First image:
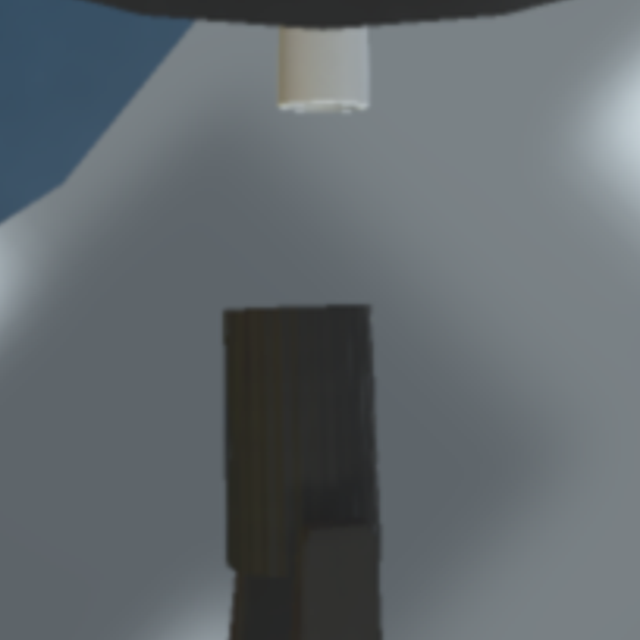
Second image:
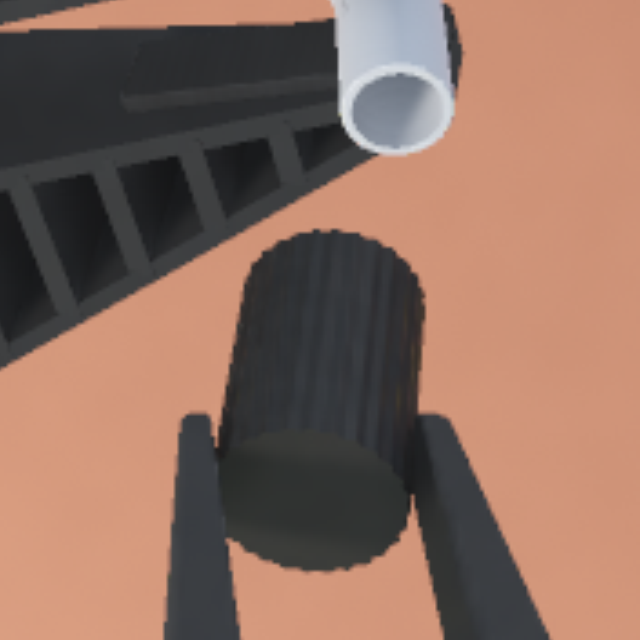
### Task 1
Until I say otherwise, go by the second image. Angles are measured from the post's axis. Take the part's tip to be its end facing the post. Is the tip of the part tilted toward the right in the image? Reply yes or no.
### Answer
yes
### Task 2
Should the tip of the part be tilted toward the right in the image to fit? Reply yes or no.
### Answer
no
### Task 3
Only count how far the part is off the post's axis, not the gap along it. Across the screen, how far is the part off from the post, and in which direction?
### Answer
6.7 mm to the left
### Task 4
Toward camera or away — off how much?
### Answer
3.8 mm away from the camera.
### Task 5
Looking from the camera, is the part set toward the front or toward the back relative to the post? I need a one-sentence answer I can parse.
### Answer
It is set toward the back.
